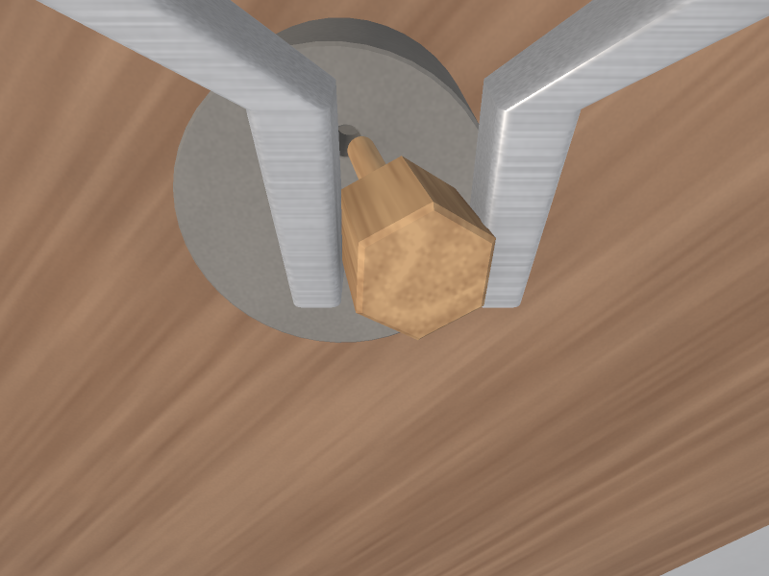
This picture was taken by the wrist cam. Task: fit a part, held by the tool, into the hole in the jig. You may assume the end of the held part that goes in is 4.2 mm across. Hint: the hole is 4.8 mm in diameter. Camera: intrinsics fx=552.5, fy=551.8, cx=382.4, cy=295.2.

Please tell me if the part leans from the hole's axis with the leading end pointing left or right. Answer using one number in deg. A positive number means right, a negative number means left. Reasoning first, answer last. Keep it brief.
Leading end at [361, 150]
30 mm back along its center line: [406, 238]
If it were straight, that would be at [355, 247]
The difference has a component of 48.9 px right
At about 9.8 px/mm, that's 48.9 / 9.8 = 5.0 mm
Its rear end leans asin(5.0 / 30) = 10° that way, so its leading end points left
=> -10

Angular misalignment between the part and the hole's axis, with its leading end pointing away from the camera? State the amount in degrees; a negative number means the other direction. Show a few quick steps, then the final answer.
Leading end at [361, 150]
30 mm back along its center line: [406, 238]
If it were straight, that would be at [355, 247]
The difference has a component of 11.6 px toward the camera
At about 8.73 px/mm, that's 11.6 / 8.73 = 1.3 mm
Its rear end leans asin(1.3 / 30) = 2° that way, so its leading end points away from the camera
=> 2

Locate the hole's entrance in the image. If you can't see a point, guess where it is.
[346, 141]

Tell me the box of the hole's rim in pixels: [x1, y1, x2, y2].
[330, 125, 362, 157]

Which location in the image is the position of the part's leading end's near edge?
[362, 136]

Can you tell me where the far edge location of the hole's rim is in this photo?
[344, 157]

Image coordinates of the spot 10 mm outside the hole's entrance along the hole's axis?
[343, 165]

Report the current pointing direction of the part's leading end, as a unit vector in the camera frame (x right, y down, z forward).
[-0.18, -0.52, 0.83]

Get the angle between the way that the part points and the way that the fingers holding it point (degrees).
85°

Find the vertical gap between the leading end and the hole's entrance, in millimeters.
2.3 mm

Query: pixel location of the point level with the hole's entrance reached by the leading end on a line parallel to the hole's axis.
[361, 145]

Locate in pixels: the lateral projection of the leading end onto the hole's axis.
[345, 146]

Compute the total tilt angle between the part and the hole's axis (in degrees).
10°
